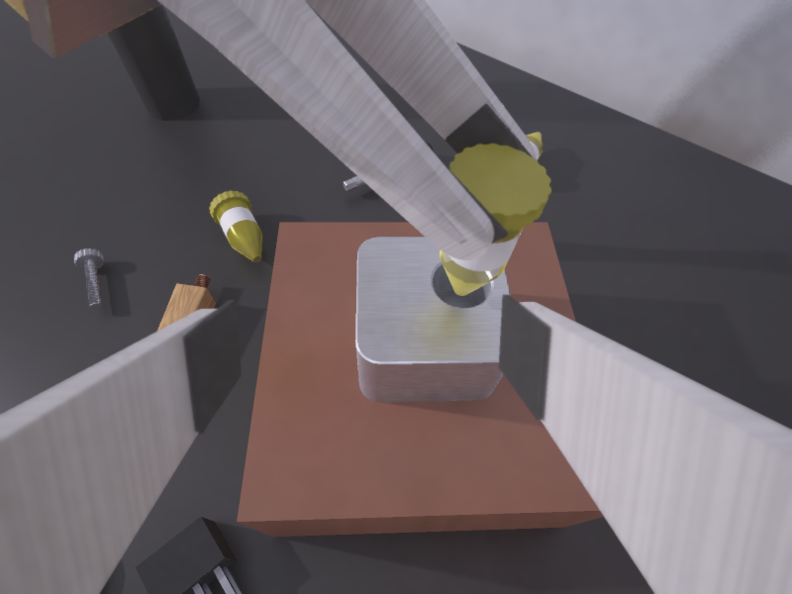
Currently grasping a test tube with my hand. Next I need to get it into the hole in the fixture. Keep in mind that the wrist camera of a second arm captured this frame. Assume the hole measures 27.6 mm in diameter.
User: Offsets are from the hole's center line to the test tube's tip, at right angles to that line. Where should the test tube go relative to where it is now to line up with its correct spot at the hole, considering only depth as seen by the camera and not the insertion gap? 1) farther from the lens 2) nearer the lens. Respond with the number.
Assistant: 1

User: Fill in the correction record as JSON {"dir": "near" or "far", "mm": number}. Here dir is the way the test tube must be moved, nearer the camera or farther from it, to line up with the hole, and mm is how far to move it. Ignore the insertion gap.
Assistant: {"dir": "far", "mm": 10.0}

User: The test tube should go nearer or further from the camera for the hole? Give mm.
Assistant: Further, 10.0 mm.
